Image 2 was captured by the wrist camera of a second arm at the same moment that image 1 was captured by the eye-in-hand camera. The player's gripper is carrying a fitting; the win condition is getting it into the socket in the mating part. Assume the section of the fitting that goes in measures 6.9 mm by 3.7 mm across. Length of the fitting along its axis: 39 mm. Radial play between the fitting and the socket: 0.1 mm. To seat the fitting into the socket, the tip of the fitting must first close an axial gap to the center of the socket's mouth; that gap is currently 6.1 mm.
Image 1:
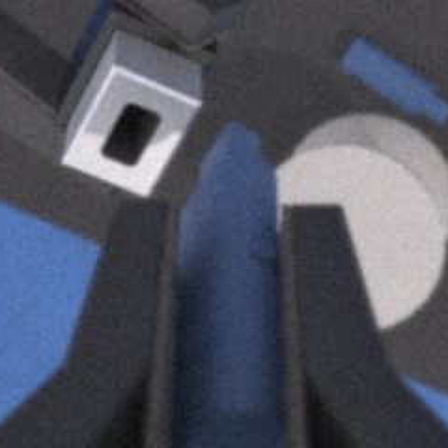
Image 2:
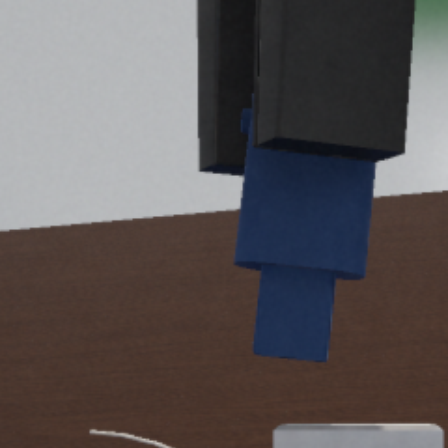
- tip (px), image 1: [229, 150]
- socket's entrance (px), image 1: [130, 135]
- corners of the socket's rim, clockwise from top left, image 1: [128, 103], [161, 117], [133, 166], [101, 153]
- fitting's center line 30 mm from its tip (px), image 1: [227, 369]
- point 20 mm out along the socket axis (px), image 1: [122, 244]
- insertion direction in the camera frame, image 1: [-0.05, -0.48, 0.88]
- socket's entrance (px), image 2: [358, 424]
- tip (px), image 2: [290, 358]
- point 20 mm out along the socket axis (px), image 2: [358, 191]
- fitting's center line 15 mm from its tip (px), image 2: [307, 198]
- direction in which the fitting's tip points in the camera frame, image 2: [-0.11, 0.99, 0.01]
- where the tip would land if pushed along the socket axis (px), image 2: [290, 423]
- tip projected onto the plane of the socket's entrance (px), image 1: [227, 120]

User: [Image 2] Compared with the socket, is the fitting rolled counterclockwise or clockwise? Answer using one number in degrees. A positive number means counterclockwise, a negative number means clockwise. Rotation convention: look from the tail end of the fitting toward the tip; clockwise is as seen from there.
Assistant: -0.9

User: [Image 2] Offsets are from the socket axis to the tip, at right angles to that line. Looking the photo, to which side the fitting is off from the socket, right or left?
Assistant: Left

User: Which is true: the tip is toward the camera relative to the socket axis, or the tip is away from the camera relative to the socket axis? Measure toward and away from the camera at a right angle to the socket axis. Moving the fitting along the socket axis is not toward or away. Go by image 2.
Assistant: away

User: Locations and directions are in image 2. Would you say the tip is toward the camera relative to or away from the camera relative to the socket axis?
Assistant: away

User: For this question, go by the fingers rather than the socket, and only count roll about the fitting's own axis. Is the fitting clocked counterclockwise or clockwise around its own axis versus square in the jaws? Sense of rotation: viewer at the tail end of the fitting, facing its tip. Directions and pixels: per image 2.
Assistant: clockwise

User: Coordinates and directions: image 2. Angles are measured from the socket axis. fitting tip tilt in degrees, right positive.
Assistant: -6.0

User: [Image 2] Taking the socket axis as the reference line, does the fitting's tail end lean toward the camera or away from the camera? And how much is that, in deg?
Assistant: away, 0.2°

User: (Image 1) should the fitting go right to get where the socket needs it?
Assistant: no

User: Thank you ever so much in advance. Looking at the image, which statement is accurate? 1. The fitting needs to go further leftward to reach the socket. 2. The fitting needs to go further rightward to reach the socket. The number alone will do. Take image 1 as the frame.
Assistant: 1

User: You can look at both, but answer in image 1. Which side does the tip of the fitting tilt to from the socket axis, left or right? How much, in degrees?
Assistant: right, 2.3°

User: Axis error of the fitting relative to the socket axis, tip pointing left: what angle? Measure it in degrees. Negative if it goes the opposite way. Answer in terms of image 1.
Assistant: -2.3
